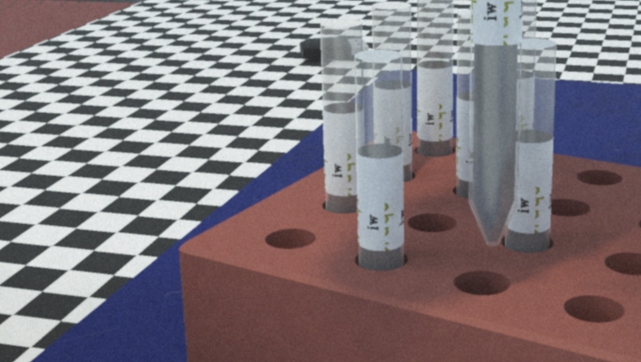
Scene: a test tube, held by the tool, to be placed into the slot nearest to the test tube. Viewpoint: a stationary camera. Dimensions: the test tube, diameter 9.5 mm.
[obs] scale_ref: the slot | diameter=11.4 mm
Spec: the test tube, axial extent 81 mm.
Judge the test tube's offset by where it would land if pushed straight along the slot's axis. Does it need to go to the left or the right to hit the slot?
left
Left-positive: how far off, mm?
-2.0 mm
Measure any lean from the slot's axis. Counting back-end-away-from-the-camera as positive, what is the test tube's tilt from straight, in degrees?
3 degrees
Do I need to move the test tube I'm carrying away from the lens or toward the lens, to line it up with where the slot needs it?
I need to move it away from the lens.
